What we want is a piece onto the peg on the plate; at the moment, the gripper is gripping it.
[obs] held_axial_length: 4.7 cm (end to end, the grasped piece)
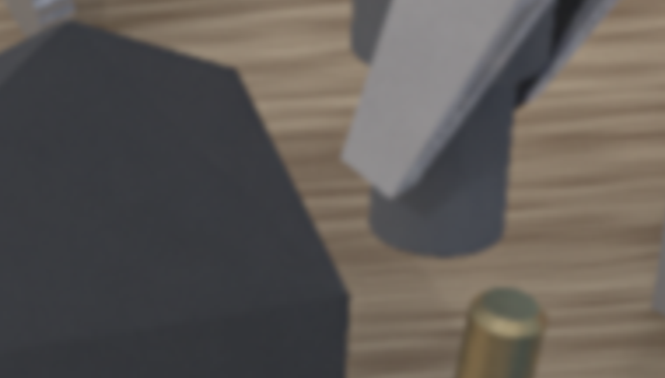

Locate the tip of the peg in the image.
x=510, y=304
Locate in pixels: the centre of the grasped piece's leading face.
x=436, y=229
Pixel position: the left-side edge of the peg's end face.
x=481, y=298
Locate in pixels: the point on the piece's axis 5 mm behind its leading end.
x=440, y=170
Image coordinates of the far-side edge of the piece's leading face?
x=443, y=200
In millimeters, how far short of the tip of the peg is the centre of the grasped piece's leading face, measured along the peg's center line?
3.1 mm
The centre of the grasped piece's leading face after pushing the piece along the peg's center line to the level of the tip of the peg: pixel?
x=429, y=261
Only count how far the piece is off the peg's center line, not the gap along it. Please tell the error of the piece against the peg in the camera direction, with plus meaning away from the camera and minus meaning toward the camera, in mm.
+3.4 mm
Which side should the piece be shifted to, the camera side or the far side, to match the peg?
The camera side, 3.4 mm.
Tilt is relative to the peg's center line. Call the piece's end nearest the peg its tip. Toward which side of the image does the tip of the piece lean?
Right
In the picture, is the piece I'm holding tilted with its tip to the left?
No
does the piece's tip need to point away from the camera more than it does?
yes
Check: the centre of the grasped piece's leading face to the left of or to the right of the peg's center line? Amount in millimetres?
left, 6.7 mm
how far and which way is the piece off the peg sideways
6.7 mm left
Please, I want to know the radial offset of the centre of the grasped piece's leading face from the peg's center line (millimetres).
7.5 mm
